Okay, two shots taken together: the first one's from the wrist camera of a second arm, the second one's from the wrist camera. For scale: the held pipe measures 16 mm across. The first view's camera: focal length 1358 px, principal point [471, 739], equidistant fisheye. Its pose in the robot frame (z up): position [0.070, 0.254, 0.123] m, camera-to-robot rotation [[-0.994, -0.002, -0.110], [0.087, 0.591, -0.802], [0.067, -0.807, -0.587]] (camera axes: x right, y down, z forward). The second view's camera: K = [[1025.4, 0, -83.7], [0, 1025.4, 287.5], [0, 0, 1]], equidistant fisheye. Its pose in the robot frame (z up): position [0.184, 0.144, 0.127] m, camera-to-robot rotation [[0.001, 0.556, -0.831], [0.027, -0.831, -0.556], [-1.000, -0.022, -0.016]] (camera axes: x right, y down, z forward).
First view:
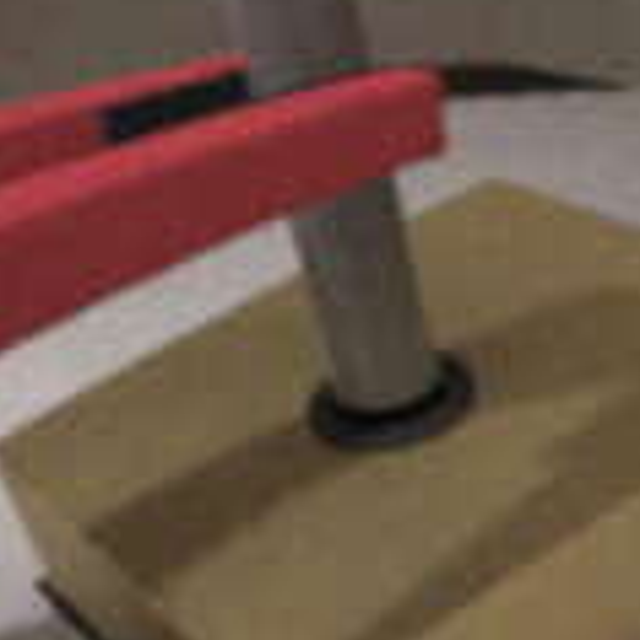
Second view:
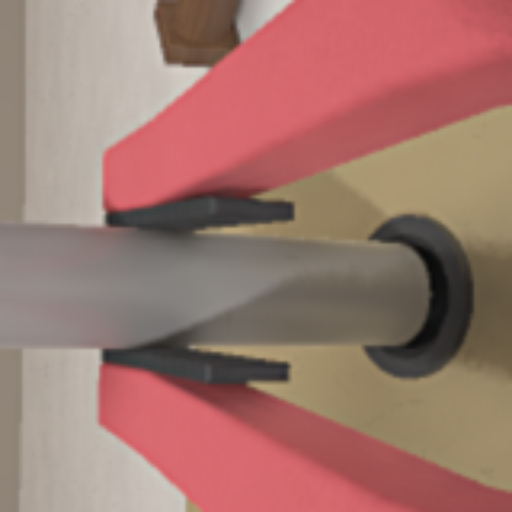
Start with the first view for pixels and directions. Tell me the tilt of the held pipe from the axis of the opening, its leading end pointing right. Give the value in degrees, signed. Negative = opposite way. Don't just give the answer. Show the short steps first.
Leading end at [387, 379]
50 mm back along its center line: [309, 71]
If it were straight, that would be at [309, 71]
The difference has a component of 0.1 px right
At about 7.66 px/mm, that's 0.1 / 7.66 = 0.0 mm
Its tail end leans asin(0.0 / 50) = 0° that way
Answer: 0
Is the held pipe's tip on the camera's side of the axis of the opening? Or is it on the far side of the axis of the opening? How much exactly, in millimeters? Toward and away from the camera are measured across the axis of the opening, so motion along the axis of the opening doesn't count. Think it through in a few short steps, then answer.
The first view: leading end at [387, 379], opening at [389, 392]
The second view: leading end at [393, 294], opening at [404, 296]
Let g be the gap along the axis, d the offset away from the first view's camera, and s the offset to the right in the first view
s ≈ 0.1 mm
In the first view it looks 2.0 mm out along the axis: 0.86 g + 0.51 d = 2.0
In the second view it looks -0.3 mm across the axis (down is positive): 0.87 d - 0.49 s = -0.3
Solving: g = 2.5 mm, d = -0.3 mm
Answer: 0.3 mm to the camera's side
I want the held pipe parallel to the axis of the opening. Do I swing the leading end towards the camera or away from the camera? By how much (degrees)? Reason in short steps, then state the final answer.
If it were straight, the held pipe would be seen about 60° from end-on
It's seen about 60° from end-on
Its tail end leans 60 - 60 = 0°
Answer: 0 degrees
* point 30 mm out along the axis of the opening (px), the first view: [345, 217]
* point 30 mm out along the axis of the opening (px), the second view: [259, 293]
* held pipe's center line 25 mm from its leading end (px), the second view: [272, 291]
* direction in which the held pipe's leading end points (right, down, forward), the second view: [0.95, 0.02, 0.32]
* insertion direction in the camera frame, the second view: [0.95, 0.02, 0.32]
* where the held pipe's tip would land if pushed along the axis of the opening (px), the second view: [404, 294]
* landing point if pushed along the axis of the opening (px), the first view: [390, 392]
